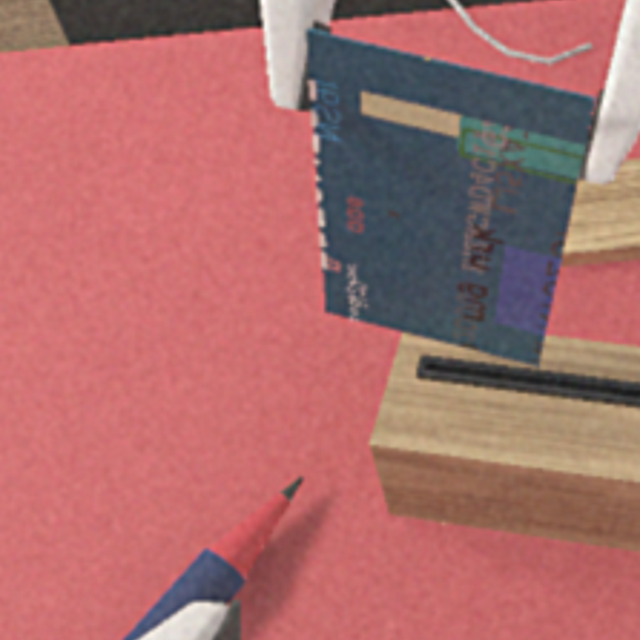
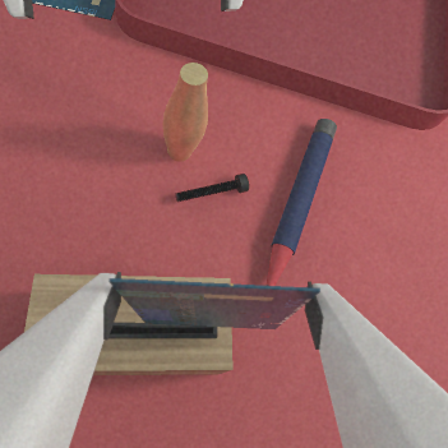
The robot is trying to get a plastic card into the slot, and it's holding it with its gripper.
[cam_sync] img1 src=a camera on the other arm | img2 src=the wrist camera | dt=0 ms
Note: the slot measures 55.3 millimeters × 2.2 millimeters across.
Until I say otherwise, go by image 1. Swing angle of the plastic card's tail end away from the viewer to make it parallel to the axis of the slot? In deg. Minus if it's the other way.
1.0
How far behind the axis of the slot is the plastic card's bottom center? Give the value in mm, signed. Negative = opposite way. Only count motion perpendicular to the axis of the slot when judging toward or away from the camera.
6
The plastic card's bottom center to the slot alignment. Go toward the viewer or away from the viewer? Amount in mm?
toward, 6 mm
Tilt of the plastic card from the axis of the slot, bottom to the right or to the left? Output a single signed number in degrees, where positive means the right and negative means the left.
-7.5
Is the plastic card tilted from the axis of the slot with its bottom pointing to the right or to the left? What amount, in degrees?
left, 7.5 degrees
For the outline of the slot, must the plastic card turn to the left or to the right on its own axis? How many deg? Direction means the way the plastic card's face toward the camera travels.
right, 3.1 degrees
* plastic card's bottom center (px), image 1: (431,339)
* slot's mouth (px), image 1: (532,378)
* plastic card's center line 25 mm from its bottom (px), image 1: (436,274)
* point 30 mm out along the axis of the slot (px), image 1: (530,305)
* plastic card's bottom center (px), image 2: (210,325)
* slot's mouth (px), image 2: (149,330)
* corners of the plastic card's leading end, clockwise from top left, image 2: (149,321), (271,327), (271,329), (149,323)
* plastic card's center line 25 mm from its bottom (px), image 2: (211,317)
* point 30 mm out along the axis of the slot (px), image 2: (152,319)
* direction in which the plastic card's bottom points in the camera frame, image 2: [-0.03, 0.47, 0.88]
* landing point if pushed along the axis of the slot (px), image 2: (206,329)
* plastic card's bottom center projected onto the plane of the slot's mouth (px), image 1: (436,367)
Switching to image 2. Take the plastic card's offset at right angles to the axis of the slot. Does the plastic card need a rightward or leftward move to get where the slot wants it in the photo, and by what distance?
Leftward, 25 mm
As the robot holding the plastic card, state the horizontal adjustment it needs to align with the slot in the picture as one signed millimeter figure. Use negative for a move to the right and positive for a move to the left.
+25 mm
